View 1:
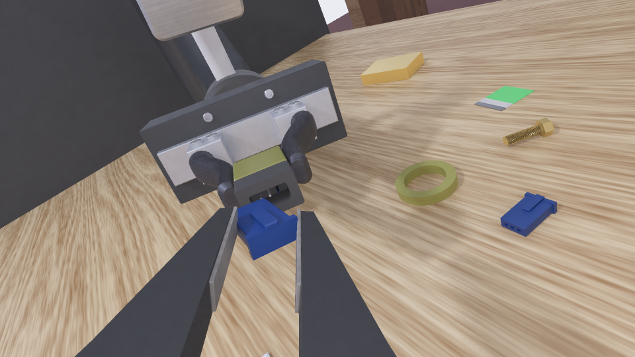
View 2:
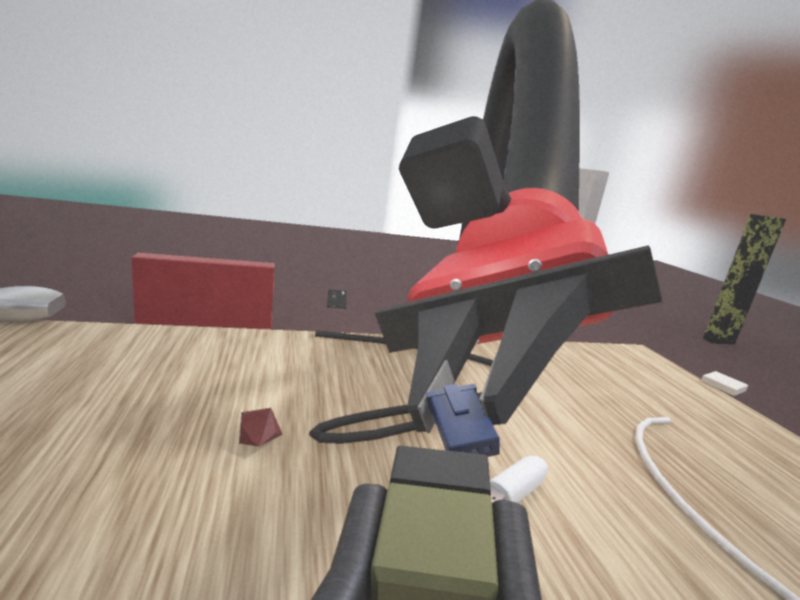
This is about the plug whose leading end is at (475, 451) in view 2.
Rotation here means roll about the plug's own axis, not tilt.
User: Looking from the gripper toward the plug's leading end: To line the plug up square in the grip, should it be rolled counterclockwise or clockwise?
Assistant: clockwise
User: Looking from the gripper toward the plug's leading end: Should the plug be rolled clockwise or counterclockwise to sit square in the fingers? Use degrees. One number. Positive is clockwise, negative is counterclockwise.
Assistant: 18
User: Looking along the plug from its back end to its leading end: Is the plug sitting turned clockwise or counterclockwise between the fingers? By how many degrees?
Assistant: 18 degrees counterclockwise
